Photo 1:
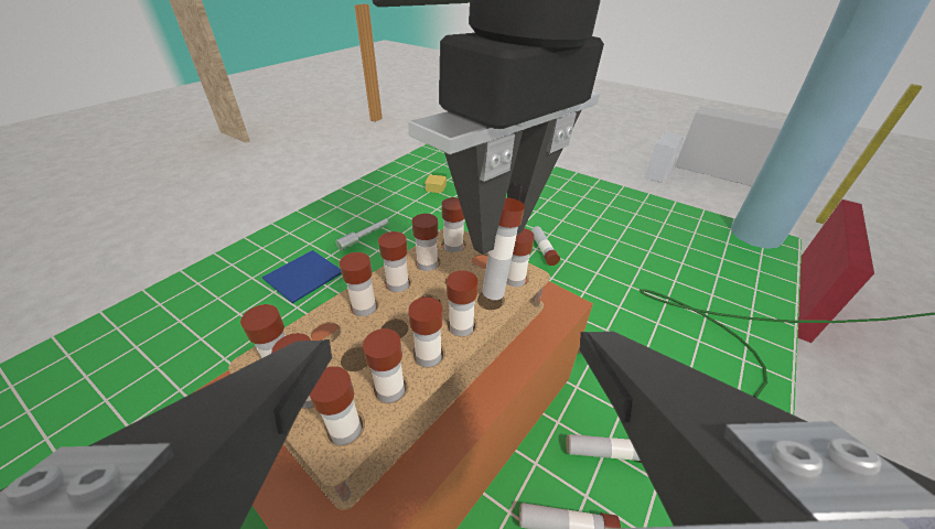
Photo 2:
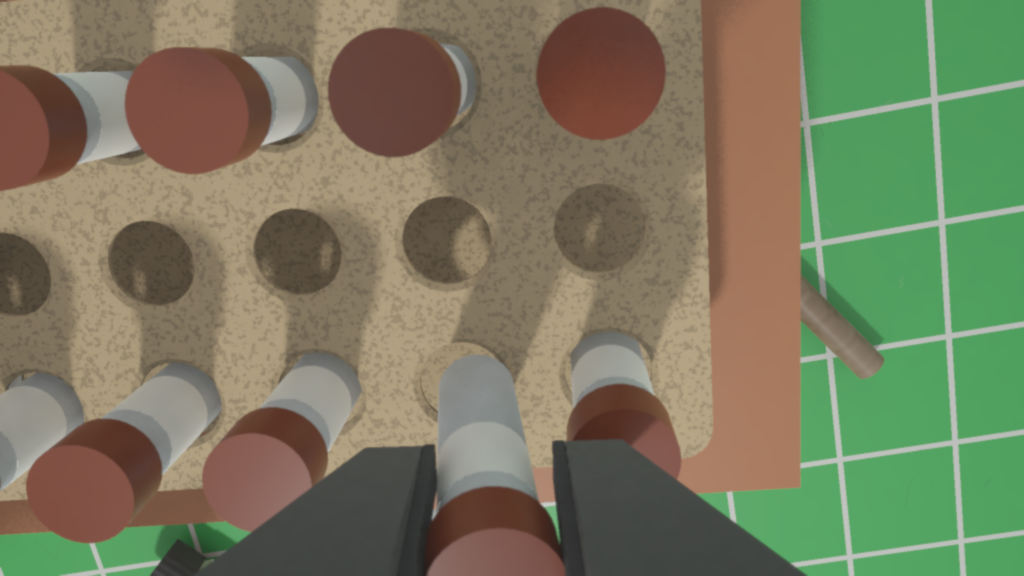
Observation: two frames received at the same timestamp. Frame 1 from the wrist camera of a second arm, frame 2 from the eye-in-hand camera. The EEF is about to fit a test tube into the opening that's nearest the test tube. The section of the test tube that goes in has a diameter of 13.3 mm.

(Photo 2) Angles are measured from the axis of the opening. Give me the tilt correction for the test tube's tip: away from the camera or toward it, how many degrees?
Toward the camera, 2°
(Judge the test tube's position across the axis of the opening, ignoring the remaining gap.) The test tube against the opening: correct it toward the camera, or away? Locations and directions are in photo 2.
away
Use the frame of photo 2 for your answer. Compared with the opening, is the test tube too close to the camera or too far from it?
Too close
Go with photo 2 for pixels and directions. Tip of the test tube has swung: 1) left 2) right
1
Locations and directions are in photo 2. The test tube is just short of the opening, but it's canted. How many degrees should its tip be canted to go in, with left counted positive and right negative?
-7°
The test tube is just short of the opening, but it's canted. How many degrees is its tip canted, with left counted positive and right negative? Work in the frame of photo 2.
+7°
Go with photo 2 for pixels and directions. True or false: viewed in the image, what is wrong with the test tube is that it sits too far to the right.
True
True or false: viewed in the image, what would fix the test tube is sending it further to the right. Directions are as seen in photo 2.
False
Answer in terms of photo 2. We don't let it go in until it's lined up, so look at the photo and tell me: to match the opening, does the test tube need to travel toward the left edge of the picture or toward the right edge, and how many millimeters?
Toward the left edge, 2.6 mm
